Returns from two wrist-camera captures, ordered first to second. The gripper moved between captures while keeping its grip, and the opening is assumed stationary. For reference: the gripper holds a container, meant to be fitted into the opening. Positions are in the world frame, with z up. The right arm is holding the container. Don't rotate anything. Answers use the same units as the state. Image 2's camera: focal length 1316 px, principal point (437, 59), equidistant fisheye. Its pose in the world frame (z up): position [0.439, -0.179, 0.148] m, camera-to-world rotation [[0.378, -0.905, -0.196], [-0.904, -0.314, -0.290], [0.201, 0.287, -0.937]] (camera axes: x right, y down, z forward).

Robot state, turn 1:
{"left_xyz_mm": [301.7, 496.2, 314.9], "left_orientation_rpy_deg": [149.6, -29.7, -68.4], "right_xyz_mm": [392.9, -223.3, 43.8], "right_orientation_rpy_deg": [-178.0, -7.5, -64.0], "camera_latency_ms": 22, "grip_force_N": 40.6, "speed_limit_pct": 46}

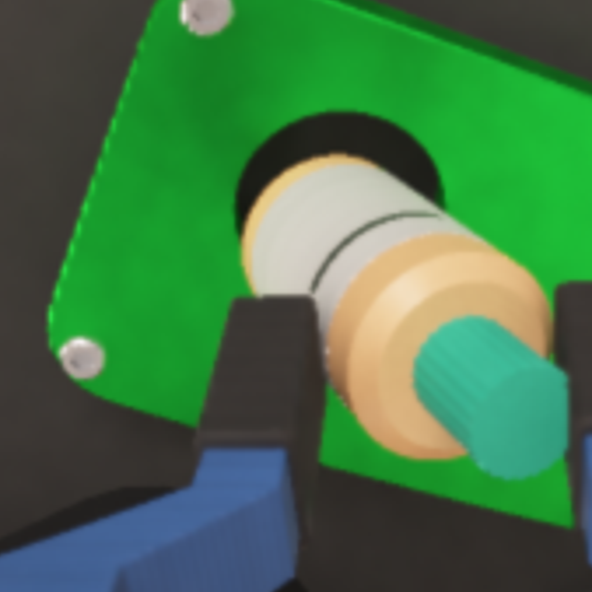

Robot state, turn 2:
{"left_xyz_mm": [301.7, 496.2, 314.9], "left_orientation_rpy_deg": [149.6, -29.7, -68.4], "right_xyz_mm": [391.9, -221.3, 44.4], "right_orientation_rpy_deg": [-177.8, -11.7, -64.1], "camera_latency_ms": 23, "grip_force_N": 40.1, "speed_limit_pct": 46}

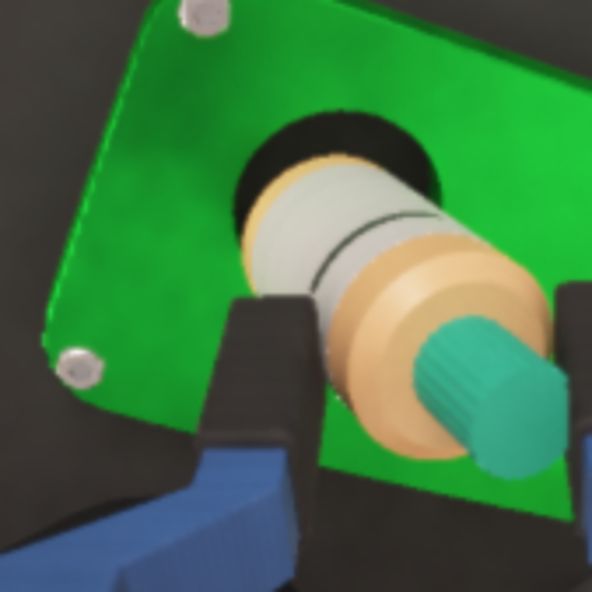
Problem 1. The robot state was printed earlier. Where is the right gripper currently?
[391.9, -221.3, 44.4]
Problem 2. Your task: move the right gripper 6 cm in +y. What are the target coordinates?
[391.9, -161.3, 44.4]
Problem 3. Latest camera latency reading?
23 ms
